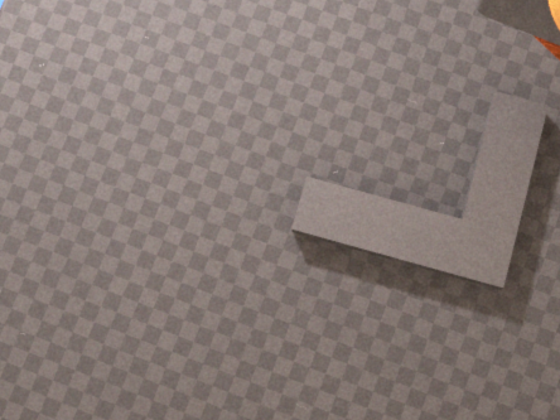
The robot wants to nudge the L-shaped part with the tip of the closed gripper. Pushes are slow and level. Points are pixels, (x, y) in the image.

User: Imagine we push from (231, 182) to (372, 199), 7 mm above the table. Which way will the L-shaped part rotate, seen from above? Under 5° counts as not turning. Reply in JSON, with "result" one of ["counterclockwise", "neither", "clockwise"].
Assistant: {"result": "neither"}
